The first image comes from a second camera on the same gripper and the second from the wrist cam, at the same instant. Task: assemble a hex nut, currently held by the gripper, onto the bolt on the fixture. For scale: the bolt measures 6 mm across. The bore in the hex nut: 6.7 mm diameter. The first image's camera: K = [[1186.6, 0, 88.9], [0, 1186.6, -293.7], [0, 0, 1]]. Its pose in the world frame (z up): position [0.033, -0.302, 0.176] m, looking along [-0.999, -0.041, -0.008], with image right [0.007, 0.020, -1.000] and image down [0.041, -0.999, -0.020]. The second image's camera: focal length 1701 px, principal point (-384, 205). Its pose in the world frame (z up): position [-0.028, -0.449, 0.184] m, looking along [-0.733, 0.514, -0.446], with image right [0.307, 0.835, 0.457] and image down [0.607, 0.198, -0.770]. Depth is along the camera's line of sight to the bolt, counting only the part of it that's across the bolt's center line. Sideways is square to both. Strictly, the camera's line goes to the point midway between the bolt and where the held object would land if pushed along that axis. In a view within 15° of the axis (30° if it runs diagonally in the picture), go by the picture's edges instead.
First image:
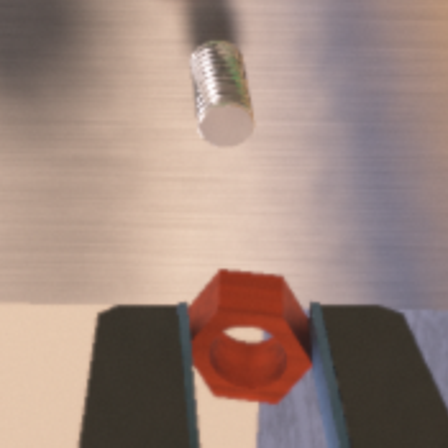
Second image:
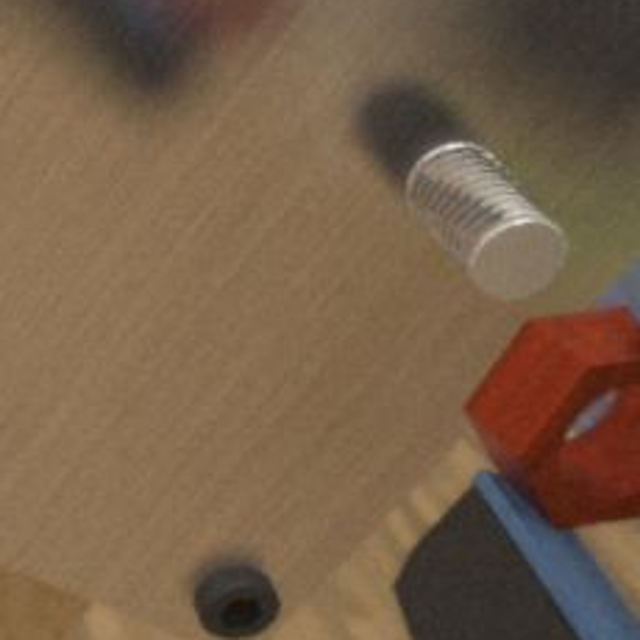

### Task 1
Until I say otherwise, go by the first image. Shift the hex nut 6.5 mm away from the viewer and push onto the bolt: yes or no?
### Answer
No. That move goes the wrong way. Swing the hex nut's tail end 7 degrees to the right and 6 degrees away from the viewer, pivoting on its leading end. Shift the hex nut 6.5 mm toward the viewer. Then push it straight on.
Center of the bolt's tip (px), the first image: (226, 126)
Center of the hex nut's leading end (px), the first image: (248, 312)
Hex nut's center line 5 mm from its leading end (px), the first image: (247, 357)
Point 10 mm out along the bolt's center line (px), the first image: (237, 202)
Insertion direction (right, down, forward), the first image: [0.00, -0.38, 0.92]
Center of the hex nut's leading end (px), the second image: (559, 389)
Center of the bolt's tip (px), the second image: (519, 260)
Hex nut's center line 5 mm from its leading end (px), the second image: (623, 441)
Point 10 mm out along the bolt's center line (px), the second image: (601, 355)
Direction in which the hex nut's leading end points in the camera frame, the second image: [-0.13, -0.42, 0.90]
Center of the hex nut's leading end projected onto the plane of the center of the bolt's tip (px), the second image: (428, 227)
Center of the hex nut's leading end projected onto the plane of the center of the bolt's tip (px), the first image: (228, 176)
